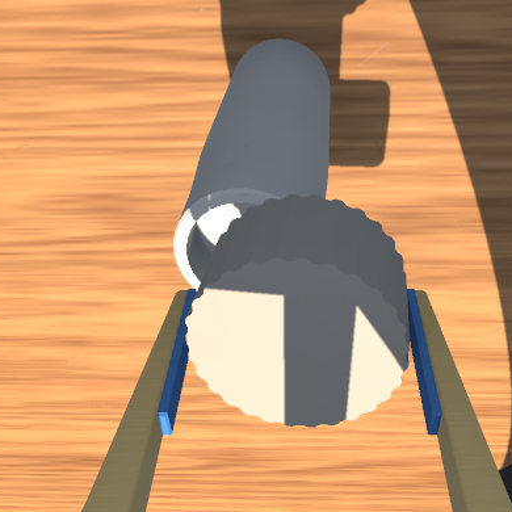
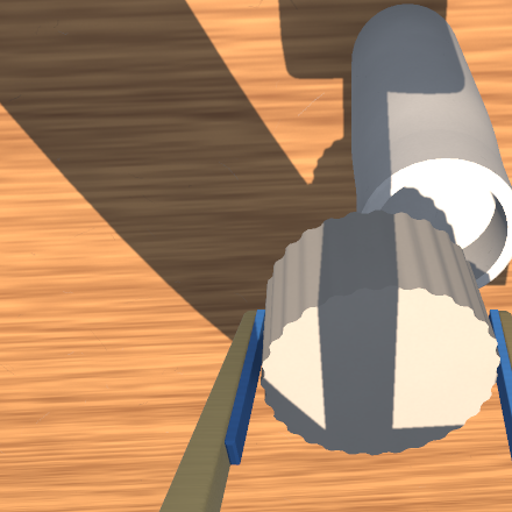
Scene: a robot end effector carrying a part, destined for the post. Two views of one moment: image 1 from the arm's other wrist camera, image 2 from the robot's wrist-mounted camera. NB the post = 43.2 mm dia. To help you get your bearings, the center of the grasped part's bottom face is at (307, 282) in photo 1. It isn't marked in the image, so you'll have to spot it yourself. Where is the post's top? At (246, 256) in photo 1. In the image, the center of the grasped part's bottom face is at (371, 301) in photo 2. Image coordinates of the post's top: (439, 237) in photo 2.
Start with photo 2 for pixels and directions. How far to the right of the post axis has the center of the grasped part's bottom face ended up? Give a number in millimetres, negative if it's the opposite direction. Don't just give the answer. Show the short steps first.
Leading end at (371, 301), post at (439, 237)
Gap along the axis ≈ 19.3 mm
Pushed straight on, it lands at (369, 256)
Its miss has a component of 71.8 px to the left
Scale that way ≈ 3.79 px/mm
Offset = 71.8 / 3.79 = 18.9 mm
=> -18.9
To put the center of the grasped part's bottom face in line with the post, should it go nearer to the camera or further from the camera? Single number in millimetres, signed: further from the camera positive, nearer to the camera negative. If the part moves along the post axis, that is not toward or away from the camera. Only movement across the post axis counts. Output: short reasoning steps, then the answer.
Photo 2: leading end at (371, 301), post at (439, 237)
Photo 1: leading end at (307, 282), post at (246, 256)
Let g be the gap along the axis, d the offset away from photo 2's camera, and s the offset to the right in photo 2
s ≈ -18.9 mm
In photo 2 it looks 11.7 mm out along the axis: 0.54 g + 0.83 d + 0.09 s = 11.7
In photo 1 it looks 3.2 mm out along the axis: 0.58 g - 0.77 d + 0.28 s = 3.2
Solving: g = 19.4 mm, d = 3.6 mm
=> -3.6
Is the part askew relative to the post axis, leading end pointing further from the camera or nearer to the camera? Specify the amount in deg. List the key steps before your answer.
Leading end at (371, 301)
20 mm back along its center line: (379, 358)
If it were straight, that would be at (373, 357)
The difference has a component of 1.6 px further from the camera
At about 3.34 px/mm, that's 1.6 / 3.34 = 0.5 mm
Its rear end leans asin(0.5 / 20) = 1° that way, so its leading end points nearer to the camera
=> 1° nearer
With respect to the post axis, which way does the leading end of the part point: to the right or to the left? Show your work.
Leading end at (371, 301)
20 mm back along its center line: (379, 358)
If it were straight, that would be at (373, 357)
The difference has a component of 5.3 px to the right
At about 4.54 px/mm, that's 5.3 / 4.54 = 1.2 mm
Its rear end leans asin(1.2 / 20) = 3° that way, so its leading end points to the left
=> left
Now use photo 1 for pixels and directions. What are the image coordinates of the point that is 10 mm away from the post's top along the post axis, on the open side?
(242, 276)
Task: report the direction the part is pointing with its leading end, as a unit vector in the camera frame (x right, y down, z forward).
[0.10, -0.63, 0.77]
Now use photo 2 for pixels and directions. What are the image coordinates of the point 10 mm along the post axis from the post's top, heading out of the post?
(444, 258)
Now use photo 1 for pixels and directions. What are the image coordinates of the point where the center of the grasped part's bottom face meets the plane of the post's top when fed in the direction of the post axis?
(310, 241)
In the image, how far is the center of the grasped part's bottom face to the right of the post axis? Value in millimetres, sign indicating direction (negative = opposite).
17.4
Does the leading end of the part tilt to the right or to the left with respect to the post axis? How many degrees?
4° right
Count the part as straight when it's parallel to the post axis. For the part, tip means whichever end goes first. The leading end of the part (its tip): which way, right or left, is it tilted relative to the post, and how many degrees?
Right, 4°
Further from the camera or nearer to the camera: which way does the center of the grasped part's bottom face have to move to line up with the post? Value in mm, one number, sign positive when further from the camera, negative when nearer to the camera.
8.2
